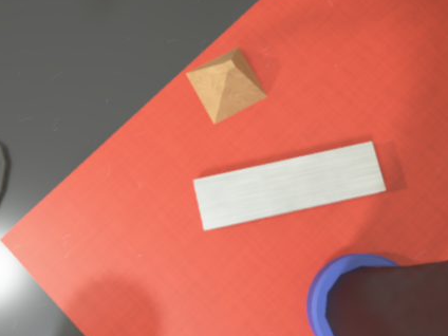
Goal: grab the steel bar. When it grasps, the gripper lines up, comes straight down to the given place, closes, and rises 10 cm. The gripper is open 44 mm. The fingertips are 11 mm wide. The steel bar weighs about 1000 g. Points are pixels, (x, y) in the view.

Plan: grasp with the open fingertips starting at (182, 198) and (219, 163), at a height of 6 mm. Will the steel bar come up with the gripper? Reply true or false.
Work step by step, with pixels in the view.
Way in: clear.
The fingers overlap it by 15 mm from their tips.
They meet a corner or a slope.
That's too steep for friction to hold.
Answer: false
